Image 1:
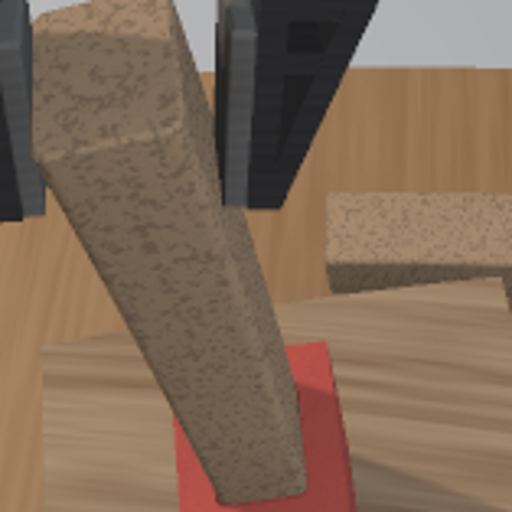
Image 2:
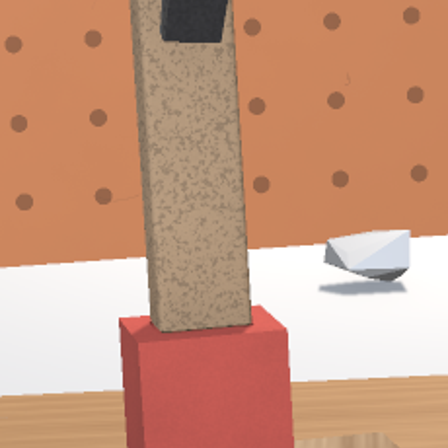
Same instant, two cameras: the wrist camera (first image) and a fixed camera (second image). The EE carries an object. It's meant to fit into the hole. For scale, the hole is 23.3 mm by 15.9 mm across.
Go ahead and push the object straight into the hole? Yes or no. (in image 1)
Yes. It's lined up and straight, so push it straight in.
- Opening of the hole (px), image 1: (256, 440)
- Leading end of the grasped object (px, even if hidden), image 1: (257, 440)
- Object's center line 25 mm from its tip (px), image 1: (229, 369)
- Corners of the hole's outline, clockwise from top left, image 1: (205, 388), (295, 375), (310, 497), (215, 509)
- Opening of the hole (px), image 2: (201, 323)
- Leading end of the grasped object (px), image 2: (200, 322)
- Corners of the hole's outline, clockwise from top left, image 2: (147, 321), (241, 312), (255, 326), (159, 335)
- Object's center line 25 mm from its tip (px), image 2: (194, 220)
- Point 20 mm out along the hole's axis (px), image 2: (196, 241)
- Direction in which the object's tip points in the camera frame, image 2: [0.07, 0.99, 0.11]
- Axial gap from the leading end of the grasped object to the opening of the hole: 0.2 mm
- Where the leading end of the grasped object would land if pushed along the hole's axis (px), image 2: (201, 323)
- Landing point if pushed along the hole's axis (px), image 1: (257, 440)
